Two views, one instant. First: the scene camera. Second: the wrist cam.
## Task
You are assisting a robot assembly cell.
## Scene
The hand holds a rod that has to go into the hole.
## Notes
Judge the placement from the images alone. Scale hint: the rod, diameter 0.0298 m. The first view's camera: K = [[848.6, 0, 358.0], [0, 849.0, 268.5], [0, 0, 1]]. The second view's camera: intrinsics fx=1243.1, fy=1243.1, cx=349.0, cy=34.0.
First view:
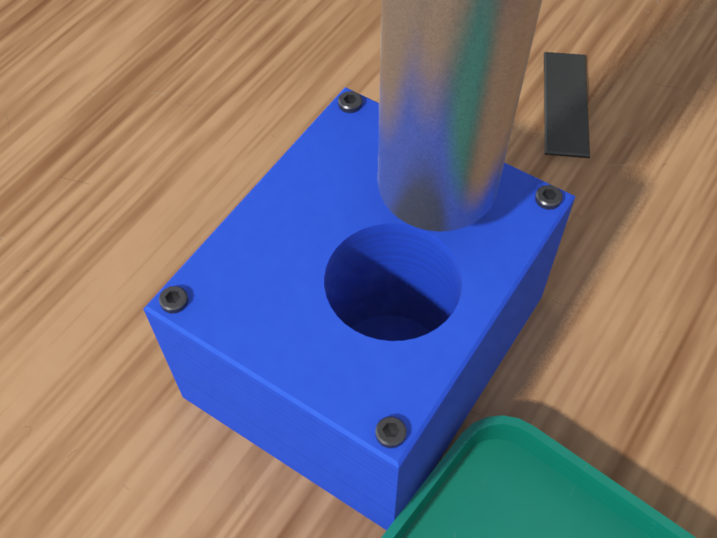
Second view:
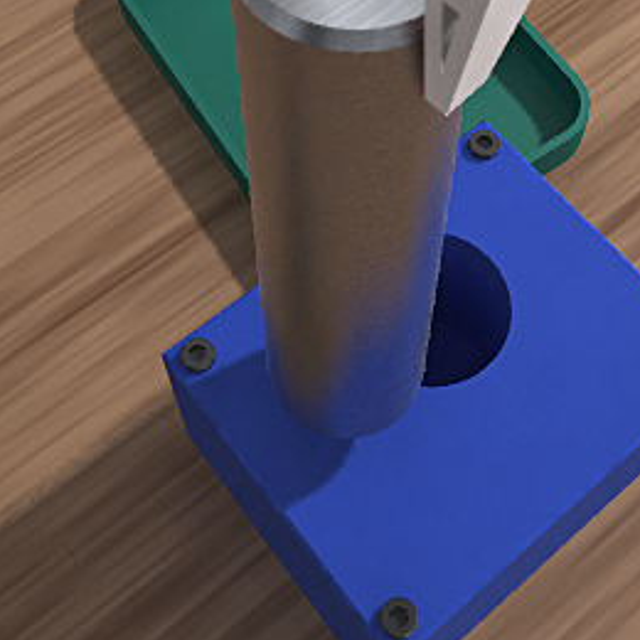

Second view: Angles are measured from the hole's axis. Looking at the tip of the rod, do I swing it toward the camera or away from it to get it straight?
Away
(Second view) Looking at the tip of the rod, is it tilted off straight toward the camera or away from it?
Toward
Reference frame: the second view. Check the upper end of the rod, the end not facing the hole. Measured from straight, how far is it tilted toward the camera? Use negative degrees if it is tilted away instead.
-3°
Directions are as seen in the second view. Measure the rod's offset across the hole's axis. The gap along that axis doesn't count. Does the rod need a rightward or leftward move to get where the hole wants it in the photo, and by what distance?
Rightward, 15.7 mm
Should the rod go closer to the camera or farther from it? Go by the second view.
Farther
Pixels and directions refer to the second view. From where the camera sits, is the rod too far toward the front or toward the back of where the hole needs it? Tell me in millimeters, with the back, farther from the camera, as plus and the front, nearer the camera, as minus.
-18.0 mm
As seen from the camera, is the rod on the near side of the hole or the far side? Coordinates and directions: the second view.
near
